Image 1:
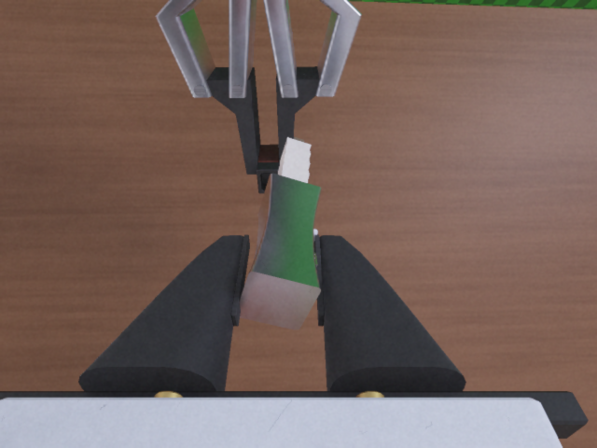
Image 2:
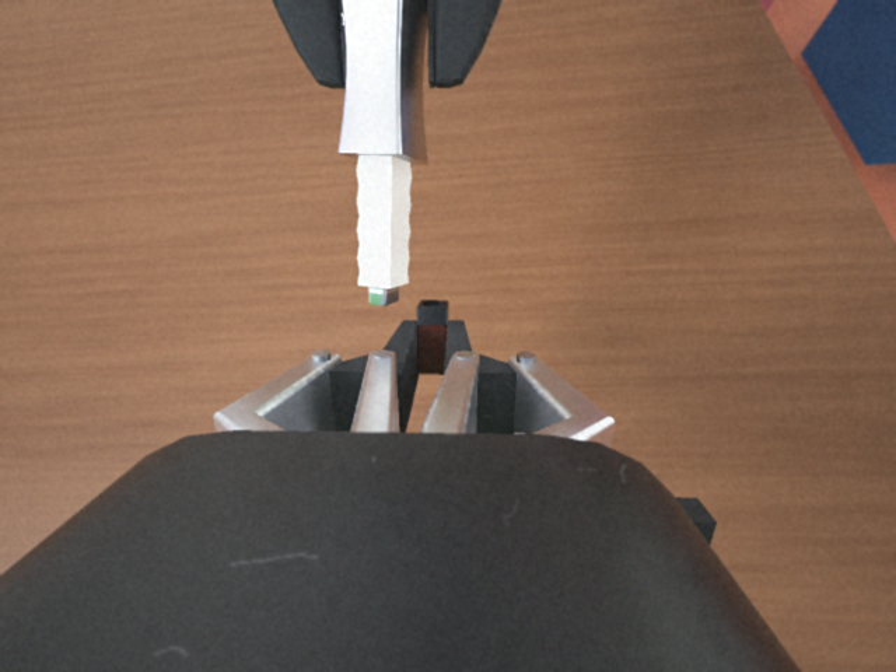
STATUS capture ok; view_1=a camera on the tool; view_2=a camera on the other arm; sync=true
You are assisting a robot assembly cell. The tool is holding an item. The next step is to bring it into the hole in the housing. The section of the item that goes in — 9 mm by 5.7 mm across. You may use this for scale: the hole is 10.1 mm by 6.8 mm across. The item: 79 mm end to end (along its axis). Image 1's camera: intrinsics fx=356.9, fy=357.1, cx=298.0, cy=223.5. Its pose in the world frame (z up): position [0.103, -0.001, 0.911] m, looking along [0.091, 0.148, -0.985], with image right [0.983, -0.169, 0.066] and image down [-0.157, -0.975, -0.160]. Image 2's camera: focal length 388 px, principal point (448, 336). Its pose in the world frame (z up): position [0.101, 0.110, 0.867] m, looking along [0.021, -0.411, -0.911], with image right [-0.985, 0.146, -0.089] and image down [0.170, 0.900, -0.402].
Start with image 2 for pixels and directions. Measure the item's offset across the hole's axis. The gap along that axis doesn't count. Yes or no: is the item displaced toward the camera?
Yes
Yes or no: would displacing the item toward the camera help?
No
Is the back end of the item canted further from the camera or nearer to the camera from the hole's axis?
nearer
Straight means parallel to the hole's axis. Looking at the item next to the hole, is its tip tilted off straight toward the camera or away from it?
Its tip is tilted off away from the camera.
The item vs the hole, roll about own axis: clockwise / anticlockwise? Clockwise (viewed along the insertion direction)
clockwise
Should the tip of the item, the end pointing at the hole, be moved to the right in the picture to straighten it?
Yes
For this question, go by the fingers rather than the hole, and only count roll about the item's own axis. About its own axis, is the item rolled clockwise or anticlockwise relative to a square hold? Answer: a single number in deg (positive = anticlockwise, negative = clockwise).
-17
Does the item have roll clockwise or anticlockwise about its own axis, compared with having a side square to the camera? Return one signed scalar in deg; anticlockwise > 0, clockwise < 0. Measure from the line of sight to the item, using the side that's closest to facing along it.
-28
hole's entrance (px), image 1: (268, 182)
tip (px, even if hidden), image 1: (295, 147)
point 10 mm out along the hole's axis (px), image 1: (266, 195)
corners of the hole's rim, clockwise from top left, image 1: (260, 173), (275, 173), (276, 191), (261, 191)
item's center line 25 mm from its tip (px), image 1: (291, 180)
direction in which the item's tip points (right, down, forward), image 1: [0.06, -0.65, 0.76]
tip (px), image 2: (384, 302)
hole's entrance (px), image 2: (433, 303)
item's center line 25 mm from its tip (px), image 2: (385, 211)
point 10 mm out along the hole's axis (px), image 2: (433, 273)
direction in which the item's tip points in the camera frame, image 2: [-0.06, 0.96, 0.29]
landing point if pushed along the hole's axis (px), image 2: (384, 314)
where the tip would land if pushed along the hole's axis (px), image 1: (295, 142)
